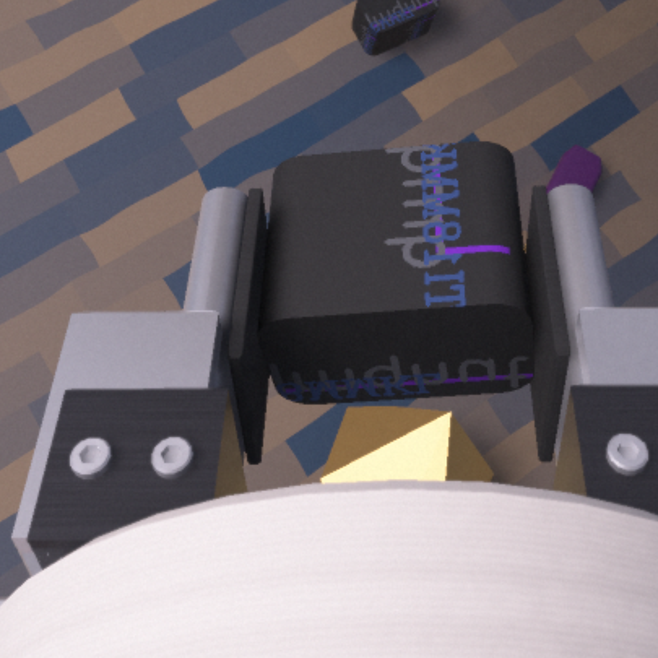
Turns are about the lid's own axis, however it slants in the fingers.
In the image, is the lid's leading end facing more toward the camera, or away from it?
Away

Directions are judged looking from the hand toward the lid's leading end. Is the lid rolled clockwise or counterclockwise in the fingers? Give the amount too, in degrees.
6° counterclockwise

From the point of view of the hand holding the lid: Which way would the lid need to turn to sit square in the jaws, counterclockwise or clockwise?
Clockwise
